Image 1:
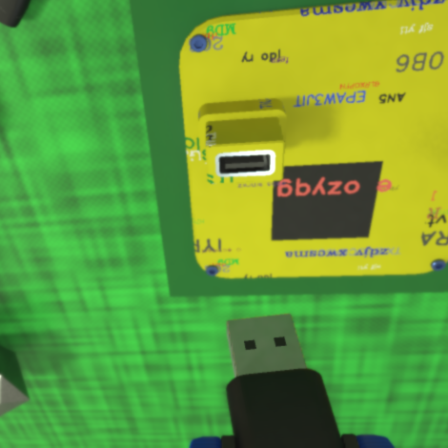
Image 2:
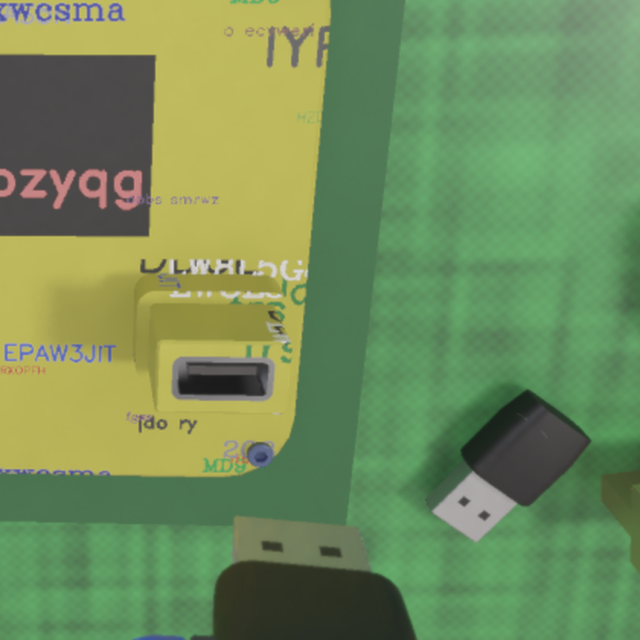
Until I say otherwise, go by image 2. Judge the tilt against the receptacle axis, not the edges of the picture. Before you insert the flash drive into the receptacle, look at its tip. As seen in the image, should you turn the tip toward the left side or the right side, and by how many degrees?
The left side, 4.2 degrees

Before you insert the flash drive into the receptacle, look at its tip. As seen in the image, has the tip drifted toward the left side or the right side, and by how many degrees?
The right side, 4.2 degrees

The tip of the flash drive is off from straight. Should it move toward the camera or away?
toward

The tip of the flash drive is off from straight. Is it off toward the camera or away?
away

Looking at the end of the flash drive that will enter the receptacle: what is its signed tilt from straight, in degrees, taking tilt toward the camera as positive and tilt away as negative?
-10.4°

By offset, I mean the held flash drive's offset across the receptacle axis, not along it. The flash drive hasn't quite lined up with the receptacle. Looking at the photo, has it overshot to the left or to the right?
It has overshot to the right.

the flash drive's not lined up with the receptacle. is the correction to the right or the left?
to the left

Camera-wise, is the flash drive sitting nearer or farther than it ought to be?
nearer

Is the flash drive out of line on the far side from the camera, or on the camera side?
On the camera side, 6.3 mm.

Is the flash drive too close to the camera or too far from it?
Too close
